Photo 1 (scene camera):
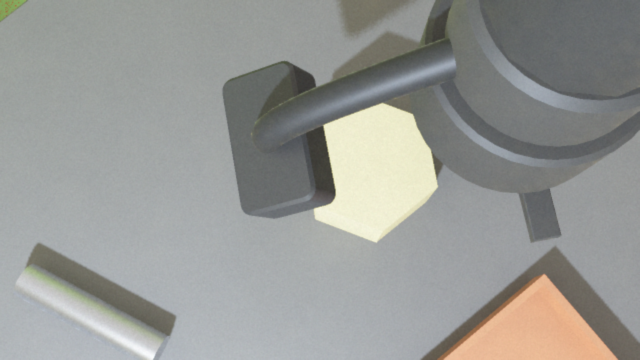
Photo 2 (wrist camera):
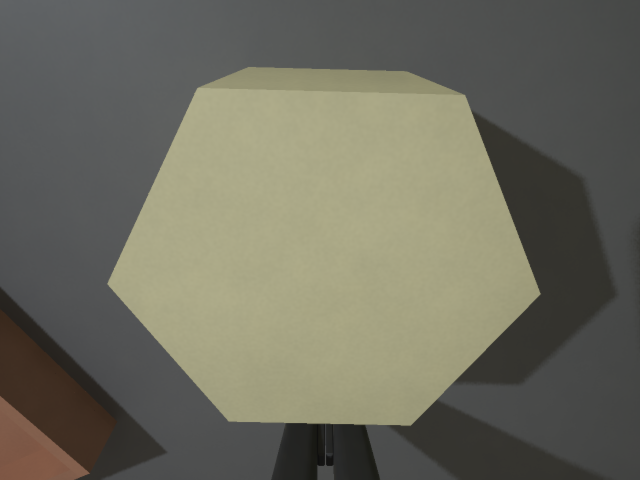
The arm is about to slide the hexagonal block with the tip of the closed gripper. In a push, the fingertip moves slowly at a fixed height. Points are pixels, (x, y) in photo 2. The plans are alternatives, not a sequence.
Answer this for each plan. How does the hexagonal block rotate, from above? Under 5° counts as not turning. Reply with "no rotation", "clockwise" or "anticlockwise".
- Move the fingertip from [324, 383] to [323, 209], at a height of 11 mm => no rotation
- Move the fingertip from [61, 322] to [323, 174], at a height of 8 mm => clockwise
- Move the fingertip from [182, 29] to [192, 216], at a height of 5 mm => anticlockwise
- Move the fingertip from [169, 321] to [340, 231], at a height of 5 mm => anticlockwise
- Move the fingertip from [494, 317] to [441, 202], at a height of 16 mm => anticlockwise
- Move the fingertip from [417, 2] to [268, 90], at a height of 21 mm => anticlockwise
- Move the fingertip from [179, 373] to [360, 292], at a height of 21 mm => anticlockwise
